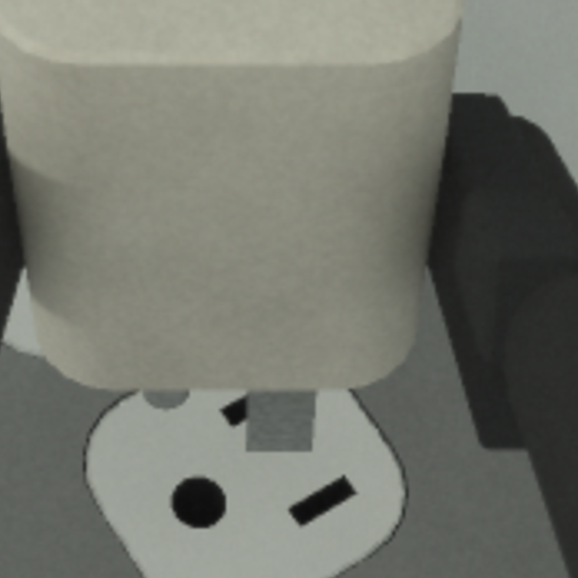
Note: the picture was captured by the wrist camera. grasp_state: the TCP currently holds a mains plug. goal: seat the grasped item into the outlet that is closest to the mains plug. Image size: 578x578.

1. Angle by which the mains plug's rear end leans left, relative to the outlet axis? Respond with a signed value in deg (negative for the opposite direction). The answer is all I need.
+10

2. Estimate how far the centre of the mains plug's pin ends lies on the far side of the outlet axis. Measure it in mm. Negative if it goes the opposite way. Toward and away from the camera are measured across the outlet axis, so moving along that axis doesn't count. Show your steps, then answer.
Tip at (225, 392), outlet at (247, 475)
Gap along the axis ≈ 9.2 mm
Pushed straight in, it lands at (214, 427)
Its miss has a component of 34.2 px away from the camera
Scale that way ≈ 8.94 px/mm
Offset = 34.2 / 8.94 = 3.8 mm
Answer: +3.8

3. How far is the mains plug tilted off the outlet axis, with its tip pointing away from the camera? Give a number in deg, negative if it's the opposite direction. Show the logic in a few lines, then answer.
Tip at (225, 392)
50 mm back along its center line: (225, 38)
If it were straight, that would be at (312, 120)
The difference has a component of 57.5 px away from the camera
At about 10.96 px/mm, that's 57.5 / 10.96 = 5.2 mm
Its rear end leans asin(5.2 / 50) = 6° that way, so its tip points toward the camera
Answer: -6

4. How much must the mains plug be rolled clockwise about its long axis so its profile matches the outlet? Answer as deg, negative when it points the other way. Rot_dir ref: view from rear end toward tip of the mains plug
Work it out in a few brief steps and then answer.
Across its tip, its midline runs from (142, 391) to (309, 391)
Matched to the outlet, that would run from (155, 431) to (294, 353)
So it's rolled about 34° clockwise
Answer: -34

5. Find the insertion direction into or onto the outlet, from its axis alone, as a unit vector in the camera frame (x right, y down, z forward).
[-0.13, 0.50, 0.86]

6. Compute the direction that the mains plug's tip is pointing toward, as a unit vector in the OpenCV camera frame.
[0.00, 0.63, 0.78]

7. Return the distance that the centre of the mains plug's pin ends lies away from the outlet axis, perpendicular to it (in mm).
6.1 mm
